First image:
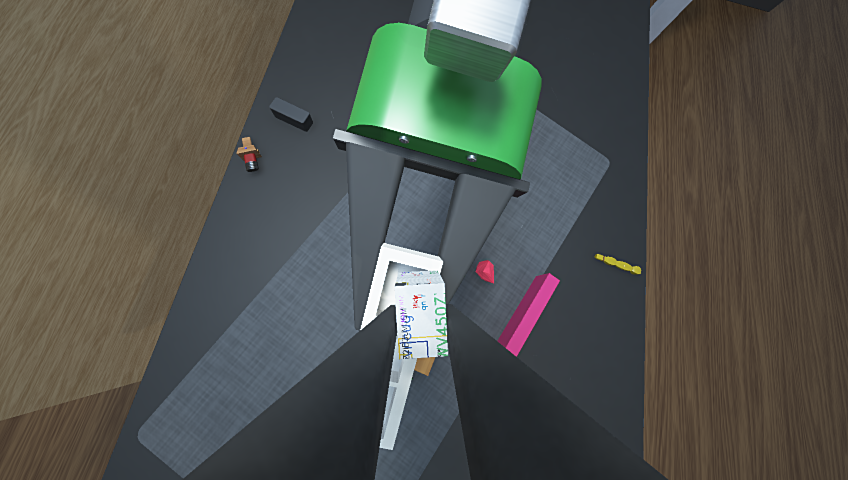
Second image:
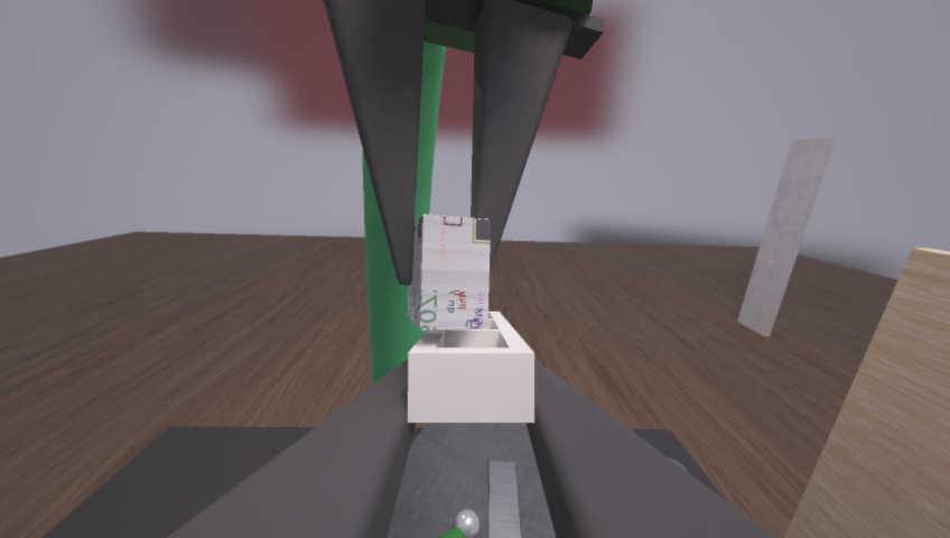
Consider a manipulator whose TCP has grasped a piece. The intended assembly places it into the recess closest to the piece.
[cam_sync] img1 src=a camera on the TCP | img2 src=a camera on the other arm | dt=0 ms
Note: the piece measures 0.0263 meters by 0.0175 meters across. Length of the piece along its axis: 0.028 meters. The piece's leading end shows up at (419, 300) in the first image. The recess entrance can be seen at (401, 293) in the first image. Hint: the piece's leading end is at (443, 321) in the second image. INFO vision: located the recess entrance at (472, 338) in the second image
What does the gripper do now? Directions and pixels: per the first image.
Twist the piece 18 deg clockwise, as seen from its back end. Move the piece 8.1 mm left and 2.4 mm closer to the camera. Then push it straight in.
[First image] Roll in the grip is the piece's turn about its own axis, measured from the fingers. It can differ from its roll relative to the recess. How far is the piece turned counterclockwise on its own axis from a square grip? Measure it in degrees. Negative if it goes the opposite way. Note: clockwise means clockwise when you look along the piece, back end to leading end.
3
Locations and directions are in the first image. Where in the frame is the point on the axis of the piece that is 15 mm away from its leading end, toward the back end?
(420, 310)
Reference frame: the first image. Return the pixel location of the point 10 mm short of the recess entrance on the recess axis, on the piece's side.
(401, 299)
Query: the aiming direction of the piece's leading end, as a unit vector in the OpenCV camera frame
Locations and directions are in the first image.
[-0.03, -0.07, 1.00]
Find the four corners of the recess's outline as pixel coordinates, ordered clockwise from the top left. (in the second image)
(444, 330), (500, 330), (509, 347), (435, 347)
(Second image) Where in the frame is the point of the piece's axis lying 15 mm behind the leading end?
(444, 269)
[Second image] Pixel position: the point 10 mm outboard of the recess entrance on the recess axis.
(472, 303)
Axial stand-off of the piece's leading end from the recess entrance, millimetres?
4.8 mm
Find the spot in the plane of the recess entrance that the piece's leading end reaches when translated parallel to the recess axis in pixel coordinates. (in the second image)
(443, 338)
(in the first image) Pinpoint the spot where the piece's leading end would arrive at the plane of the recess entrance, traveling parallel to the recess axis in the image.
(419, 297)
